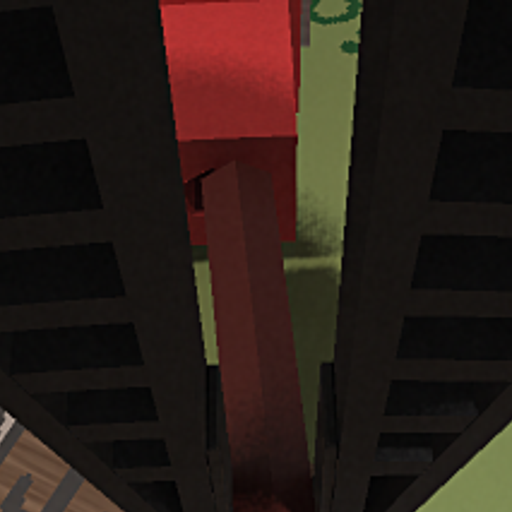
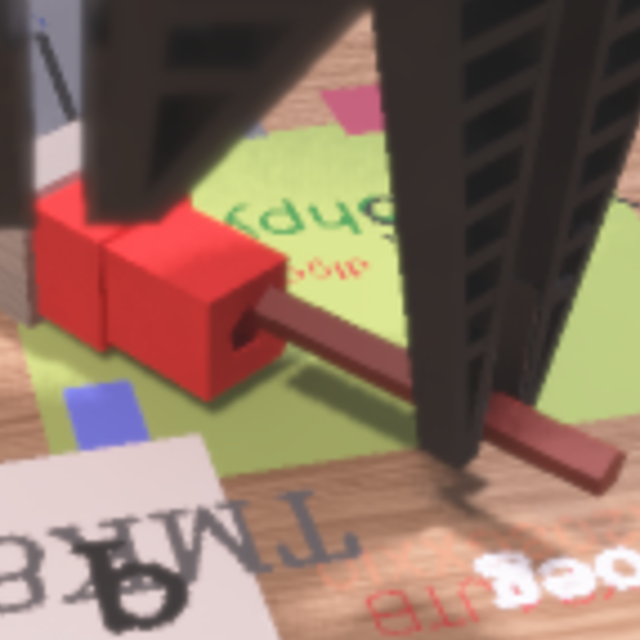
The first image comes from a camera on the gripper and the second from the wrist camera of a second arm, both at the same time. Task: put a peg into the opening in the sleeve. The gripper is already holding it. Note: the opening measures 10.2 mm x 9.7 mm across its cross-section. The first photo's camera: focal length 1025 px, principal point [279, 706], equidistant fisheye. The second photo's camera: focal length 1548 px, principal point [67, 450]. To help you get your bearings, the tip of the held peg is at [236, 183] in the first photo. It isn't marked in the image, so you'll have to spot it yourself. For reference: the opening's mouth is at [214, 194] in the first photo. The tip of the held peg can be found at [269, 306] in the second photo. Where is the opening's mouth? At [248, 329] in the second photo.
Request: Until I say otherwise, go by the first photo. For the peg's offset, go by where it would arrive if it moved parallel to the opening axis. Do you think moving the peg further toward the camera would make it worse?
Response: Yes
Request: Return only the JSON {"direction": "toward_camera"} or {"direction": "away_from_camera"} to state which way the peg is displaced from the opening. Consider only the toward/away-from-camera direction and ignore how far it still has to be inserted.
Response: {"direction": "toward_camera"}
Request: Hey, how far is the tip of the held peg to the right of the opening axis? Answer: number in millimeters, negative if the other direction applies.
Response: 3
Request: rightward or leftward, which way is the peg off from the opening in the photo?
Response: rightward
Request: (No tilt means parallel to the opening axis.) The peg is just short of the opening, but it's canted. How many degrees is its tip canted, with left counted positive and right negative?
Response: +4°
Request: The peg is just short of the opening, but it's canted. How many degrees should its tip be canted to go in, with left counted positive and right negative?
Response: -4°
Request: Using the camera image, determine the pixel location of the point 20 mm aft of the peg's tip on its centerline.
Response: [249, 296]
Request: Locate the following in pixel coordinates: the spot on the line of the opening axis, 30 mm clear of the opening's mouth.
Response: [215, 366]
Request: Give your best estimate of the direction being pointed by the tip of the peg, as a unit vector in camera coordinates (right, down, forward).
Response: [-0.11, -0.98, 0.19]
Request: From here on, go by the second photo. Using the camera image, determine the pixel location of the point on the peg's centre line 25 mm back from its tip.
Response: [368, 354]
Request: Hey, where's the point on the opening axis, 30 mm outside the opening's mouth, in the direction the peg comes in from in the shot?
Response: [359, 391]
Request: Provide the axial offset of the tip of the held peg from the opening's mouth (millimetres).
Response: 2
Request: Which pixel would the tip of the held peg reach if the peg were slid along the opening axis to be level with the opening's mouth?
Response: [260, 301]
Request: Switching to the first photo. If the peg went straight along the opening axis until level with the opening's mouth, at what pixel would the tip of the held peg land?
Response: [236, 170]
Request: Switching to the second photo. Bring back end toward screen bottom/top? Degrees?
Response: Toward screen bottom, 2°
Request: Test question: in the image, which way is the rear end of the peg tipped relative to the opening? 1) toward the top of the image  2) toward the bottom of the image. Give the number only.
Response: 1
